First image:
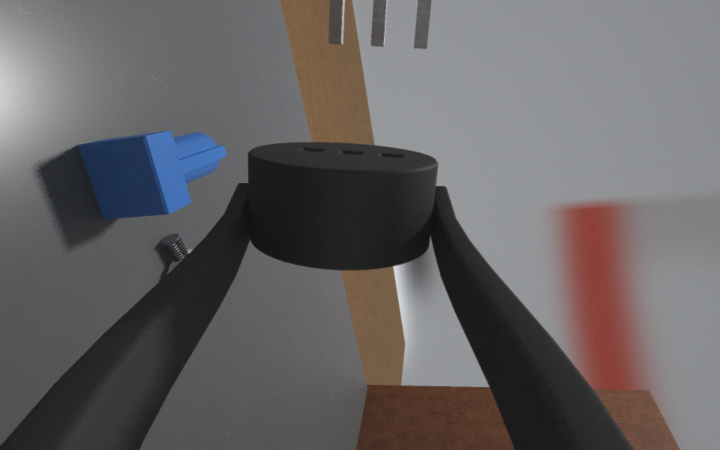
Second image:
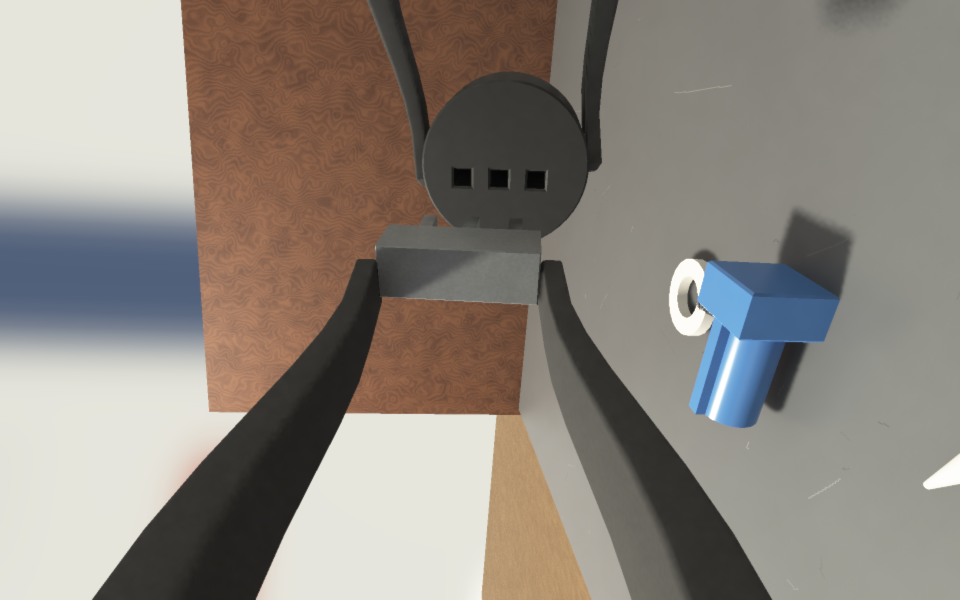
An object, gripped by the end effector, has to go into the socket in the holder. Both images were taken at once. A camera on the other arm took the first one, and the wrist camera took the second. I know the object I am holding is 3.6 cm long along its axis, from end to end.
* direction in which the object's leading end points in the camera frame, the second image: [0.09, -0.46, 0.88]
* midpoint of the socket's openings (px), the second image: (499, 179)
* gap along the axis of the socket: 29.9 mm
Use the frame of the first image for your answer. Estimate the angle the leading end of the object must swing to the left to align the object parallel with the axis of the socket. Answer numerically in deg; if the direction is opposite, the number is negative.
0
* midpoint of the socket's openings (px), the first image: (351, 152)
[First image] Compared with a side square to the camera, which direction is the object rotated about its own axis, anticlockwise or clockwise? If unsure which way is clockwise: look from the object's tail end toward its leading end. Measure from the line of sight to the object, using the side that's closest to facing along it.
clockwise
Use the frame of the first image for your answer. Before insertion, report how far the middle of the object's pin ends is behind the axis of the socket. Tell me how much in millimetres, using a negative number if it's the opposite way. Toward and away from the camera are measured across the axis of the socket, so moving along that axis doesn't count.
3.9
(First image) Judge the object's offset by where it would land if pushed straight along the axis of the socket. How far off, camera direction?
3.9 mm too far from the camera.
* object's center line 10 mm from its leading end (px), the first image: (380, 6)
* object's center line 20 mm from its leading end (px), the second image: (465, 249)
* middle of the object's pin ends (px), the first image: (377, 45)
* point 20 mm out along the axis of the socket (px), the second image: (495, 197)
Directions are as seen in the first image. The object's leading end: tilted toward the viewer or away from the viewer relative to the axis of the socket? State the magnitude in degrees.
0°
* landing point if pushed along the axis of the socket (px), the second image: (482, 192)
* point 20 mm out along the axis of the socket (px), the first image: (354, 81)
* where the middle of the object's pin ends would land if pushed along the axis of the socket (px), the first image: (370, 151)
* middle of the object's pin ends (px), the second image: (473, 222)
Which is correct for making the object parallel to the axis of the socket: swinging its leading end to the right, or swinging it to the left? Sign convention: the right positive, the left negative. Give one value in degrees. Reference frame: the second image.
0
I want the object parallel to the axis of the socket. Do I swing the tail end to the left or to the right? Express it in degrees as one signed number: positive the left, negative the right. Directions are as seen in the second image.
0
